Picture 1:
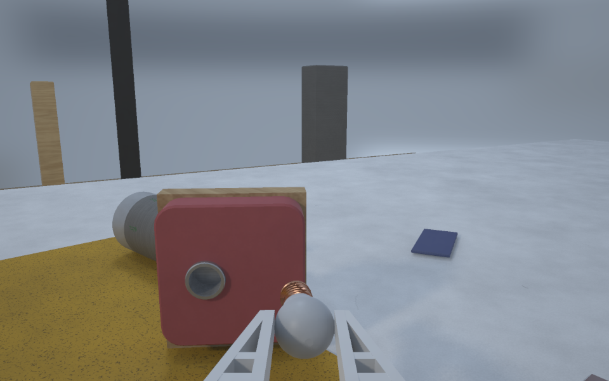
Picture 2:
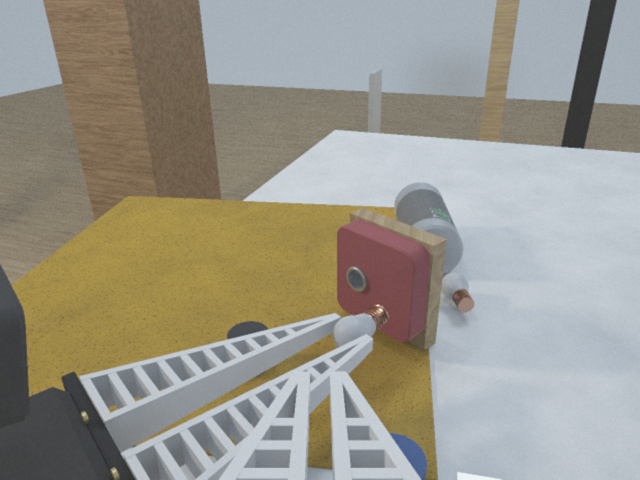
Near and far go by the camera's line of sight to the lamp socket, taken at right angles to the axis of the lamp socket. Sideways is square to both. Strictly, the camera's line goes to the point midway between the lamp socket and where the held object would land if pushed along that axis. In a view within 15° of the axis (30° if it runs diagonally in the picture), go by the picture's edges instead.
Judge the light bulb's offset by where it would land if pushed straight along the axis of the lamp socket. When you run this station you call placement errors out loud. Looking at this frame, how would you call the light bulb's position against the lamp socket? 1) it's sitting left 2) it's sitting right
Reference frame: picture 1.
2
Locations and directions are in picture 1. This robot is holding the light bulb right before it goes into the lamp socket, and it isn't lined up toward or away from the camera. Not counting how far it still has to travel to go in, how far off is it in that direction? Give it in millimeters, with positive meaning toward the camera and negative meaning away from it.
+7.0 mm
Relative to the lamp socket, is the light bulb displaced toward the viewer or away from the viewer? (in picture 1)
Toward the viewer
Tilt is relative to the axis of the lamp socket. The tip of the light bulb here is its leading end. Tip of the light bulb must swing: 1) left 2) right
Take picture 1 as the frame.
2
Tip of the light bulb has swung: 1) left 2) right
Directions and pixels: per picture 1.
1
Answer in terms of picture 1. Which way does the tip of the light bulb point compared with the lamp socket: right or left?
Left
